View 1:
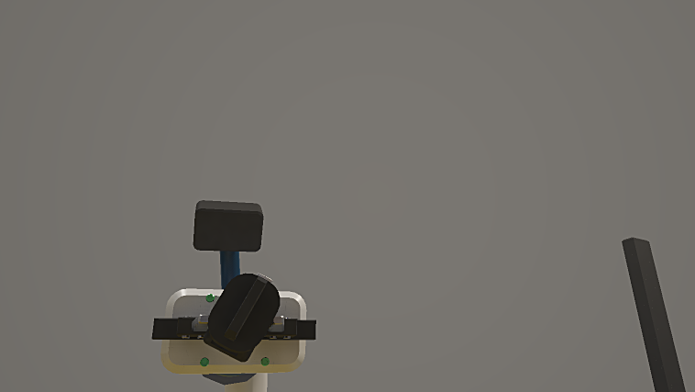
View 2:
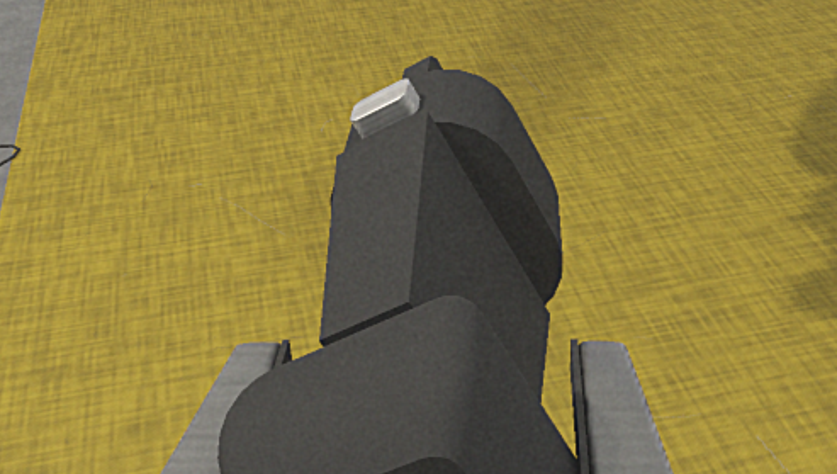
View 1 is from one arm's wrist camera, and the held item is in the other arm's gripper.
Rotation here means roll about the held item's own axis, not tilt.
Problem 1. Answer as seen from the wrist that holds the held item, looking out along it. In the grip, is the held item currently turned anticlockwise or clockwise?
anticlockwise
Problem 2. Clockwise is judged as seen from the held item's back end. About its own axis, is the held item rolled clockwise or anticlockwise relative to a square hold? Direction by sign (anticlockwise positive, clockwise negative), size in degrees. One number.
27
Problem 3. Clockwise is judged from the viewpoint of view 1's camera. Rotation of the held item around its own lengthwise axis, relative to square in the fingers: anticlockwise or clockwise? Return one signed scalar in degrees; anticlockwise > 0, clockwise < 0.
-27
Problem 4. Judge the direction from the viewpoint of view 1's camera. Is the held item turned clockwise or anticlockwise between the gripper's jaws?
clockwise
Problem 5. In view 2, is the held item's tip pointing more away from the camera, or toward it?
away
